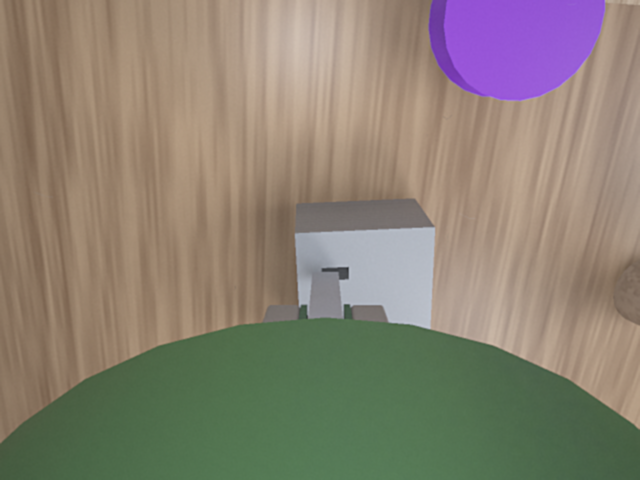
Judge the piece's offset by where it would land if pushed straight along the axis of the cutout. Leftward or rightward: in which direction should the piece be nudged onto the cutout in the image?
Rightward
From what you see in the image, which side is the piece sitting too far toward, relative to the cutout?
The left
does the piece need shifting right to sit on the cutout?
yes
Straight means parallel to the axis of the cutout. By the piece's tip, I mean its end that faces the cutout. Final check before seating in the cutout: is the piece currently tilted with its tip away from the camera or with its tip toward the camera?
It is tilted with its tip 10.5° away from the camera.
